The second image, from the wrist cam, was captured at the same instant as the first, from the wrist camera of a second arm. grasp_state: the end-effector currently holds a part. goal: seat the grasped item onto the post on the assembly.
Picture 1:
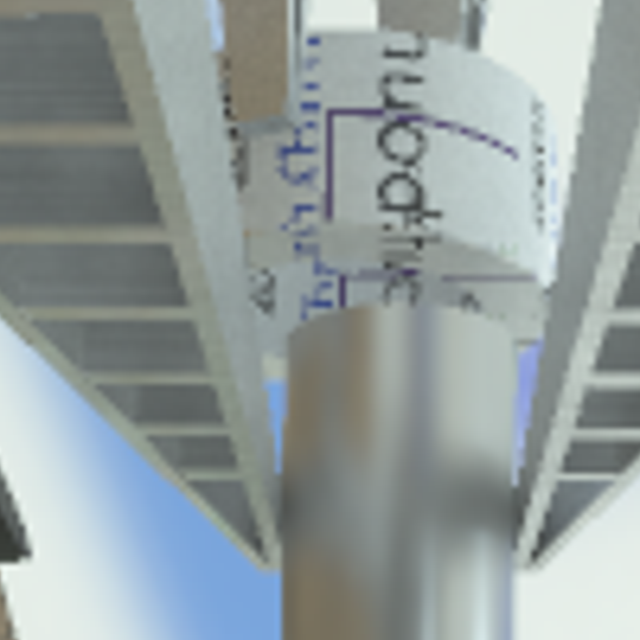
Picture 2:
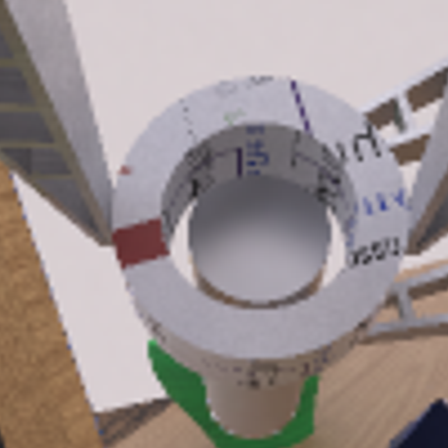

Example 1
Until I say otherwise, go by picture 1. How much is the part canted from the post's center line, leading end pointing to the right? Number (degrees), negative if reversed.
-0.4

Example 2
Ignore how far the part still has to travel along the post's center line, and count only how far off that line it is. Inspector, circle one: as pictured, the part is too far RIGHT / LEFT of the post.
Left

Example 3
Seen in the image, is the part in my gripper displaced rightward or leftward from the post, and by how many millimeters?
Leftward, 5 mm

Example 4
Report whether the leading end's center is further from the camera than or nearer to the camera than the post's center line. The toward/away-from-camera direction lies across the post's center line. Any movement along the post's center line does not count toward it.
Further

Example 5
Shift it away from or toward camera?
Toward
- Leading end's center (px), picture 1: (348,318)
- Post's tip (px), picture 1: (400,349)
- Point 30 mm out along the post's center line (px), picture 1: (403,41)
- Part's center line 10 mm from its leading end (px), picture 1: (349,216)
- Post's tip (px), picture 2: (259,232)
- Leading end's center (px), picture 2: (257,257)
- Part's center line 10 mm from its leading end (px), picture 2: (258,233)
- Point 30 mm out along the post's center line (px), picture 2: (262,145)
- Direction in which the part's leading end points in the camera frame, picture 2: [0.03, 0.18, 0.98]
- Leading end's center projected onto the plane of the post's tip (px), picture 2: (257,266)
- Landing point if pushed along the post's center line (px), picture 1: (347,355)
